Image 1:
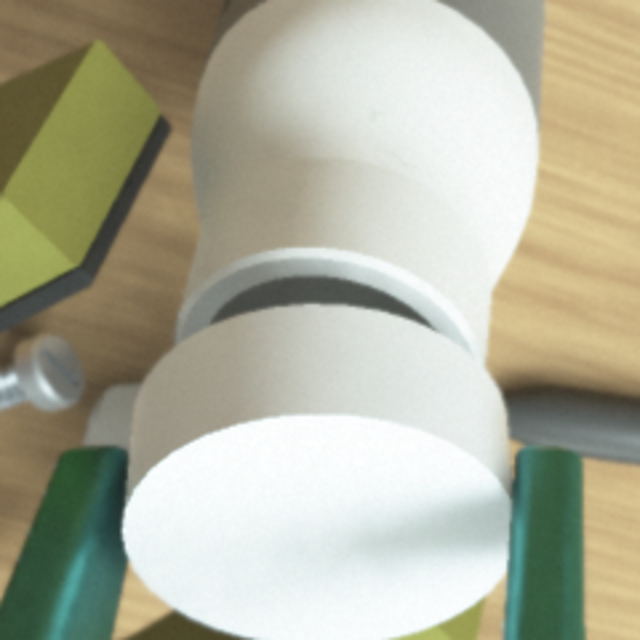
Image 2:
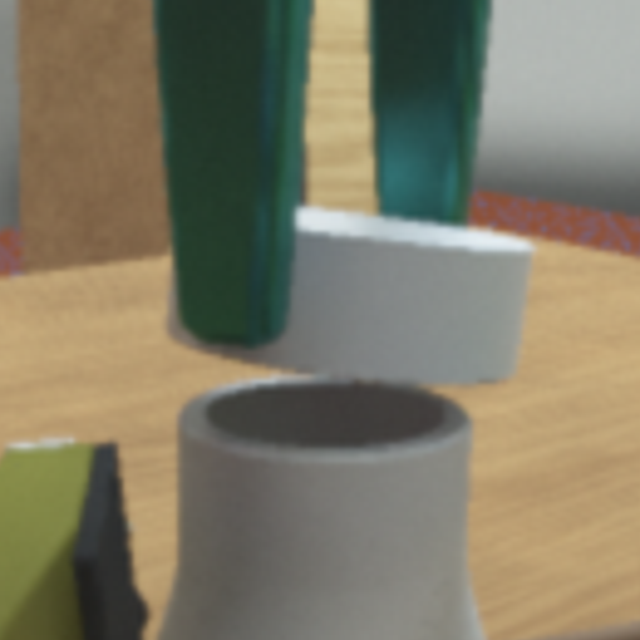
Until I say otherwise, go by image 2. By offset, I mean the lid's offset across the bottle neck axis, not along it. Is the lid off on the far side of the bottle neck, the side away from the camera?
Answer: No
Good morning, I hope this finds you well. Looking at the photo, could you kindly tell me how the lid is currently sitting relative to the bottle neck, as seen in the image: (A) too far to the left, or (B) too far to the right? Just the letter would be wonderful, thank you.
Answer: B
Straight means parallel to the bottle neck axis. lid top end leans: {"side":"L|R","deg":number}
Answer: {"side":"R","deg":6}
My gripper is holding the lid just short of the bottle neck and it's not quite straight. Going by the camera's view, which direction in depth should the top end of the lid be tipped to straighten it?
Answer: Toward the camera
